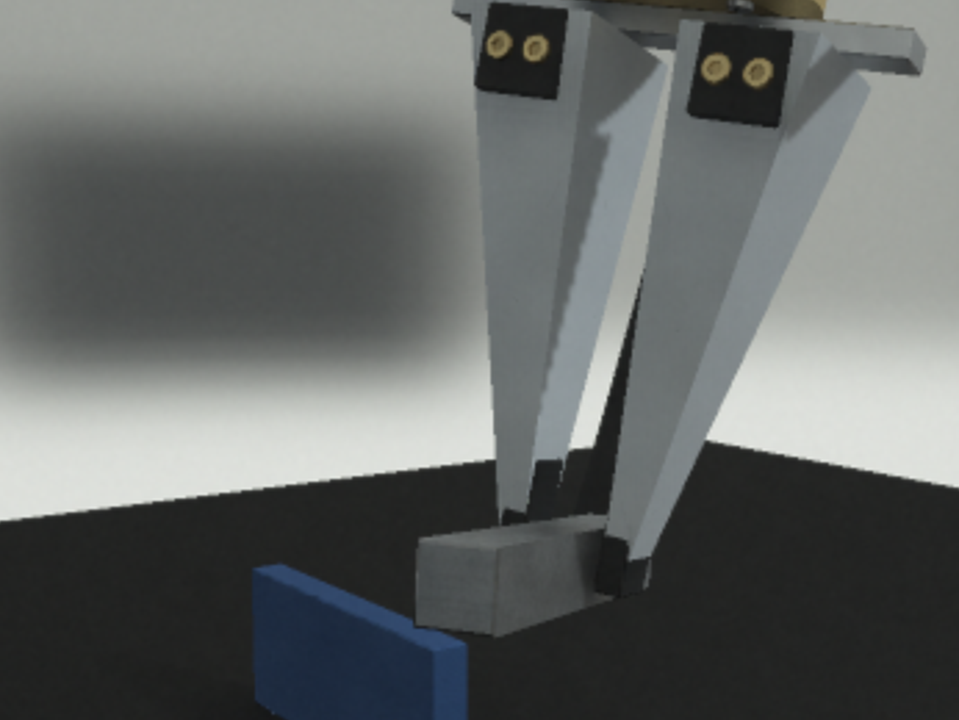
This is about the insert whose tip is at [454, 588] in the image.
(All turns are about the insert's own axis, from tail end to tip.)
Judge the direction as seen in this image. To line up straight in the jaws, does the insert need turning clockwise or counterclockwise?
Clockwise
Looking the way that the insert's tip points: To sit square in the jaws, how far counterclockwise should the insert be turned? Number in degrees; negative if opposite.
9
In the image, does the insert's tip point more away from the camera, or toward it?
Toward
